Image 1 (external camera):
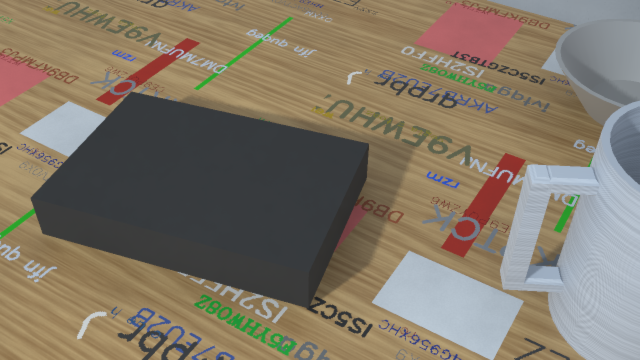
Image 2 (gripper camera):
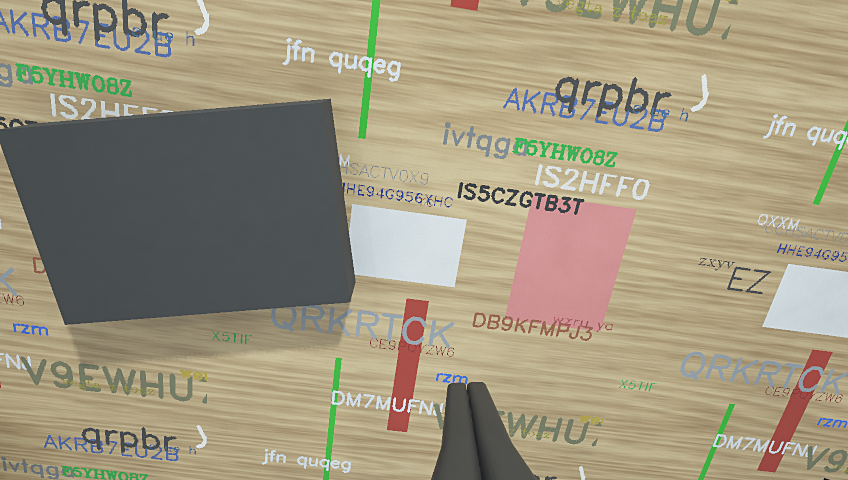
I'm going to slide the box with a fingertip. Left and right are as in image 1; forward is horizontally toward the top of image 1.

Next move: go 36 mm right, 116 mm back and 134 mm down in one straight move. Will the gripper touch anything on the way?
No
